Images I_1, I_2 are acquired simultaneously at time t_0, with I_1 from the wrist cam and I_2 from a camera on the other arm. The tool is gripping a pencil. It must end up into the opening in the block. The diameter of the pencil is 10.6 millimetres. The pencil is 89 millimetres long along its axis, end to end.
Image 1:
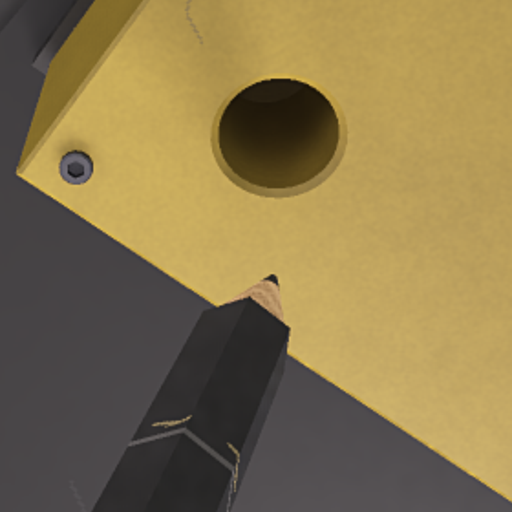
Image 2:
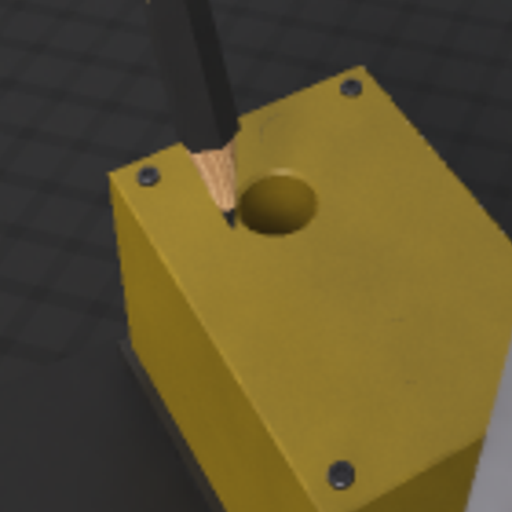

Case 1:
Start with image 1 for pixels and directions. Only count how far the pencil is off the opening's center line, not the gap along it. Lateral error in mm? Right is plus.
-2.8 mm

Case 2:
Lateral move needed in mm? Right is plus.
2.8 mm

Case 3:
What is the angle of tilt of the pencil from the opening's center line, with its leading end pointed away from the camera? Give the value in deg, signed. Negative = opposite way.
5.8

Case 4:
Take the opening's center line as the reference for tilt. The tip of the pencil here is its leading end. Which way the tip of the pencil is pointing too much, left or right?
It points too much to the right.

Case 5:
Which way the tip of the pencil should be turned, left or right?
It should be turned to the left.

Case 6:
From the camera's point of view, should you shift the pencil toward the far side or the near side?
The near side

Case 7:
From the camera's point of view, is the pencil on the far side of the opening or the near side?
The far side
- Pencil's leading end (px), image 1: (272, 278)
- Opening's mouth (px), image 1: (278, 136)
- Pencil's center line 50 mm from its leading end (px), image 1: (181, 473)
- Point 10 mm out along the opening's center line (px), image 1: (283, 166)
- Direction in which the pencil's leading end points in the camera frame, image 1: [0.40, -0.30, 0.87]
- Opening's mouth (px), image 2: (277, 201)
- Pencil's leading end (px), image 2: (233, 226)
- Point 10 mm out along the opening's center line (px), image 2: (275, 162)
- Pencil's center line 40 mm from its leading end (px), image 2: (182, 31)
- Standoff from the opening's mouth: 8.7 mm
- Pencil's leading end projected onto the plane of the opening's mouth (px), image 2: (236, 261)
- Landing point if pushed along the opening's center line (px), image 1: (269, 248)
